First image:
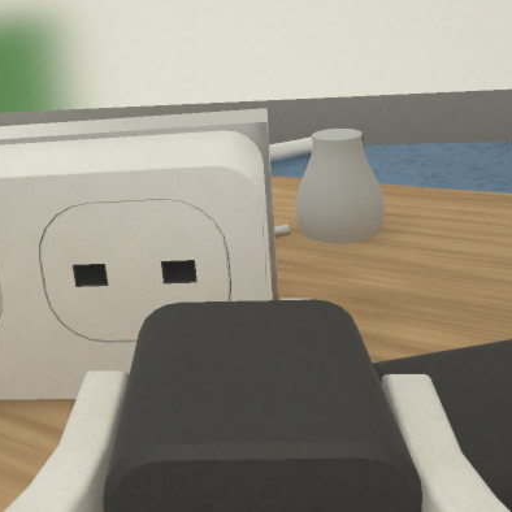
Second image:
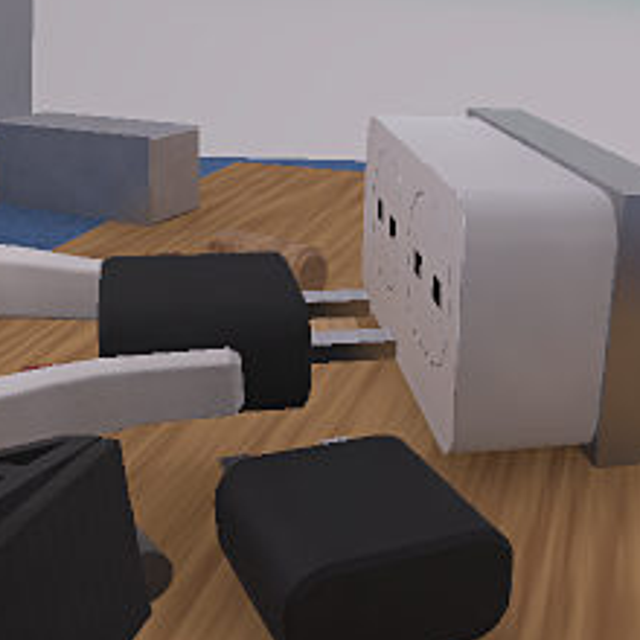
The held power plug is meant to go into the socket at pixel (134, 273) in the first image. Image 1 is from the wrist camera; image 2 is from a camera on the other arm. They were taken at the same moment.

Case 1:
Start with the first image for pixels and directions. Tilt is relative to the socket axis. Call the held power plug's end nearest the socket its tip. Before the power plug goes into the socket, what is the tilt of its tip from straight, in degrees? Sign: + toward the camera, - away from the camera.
-2°
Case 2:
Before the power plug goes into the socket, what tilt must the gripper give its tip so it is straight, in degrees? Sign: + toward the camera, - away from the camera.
+2°
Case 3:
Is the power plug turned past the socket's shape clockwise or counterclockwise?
clockwise
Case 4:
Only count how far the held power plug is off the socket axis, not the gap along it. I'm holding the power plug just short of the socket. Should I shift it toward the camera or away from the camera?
I should shift it away from the camera.
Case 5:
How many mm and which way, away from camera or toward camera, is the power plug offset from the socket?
8 mm toward the camera.
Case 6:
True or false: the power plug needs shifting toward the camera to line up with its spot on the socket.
False
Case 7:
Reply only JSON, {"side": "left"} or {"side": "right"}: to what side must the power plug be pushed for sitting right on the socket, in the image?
{"side": "left"}
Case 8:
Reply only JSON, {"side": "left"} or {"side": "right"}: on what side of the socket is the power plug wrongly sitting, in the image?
{"side": "right"}
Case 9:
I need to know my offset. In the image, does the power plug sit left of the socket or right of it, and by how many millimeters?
Right of it, 26 mm
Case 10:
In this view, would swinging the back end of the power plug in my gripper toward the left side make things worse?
No
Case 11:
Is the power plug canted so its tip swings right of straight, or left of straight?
Left
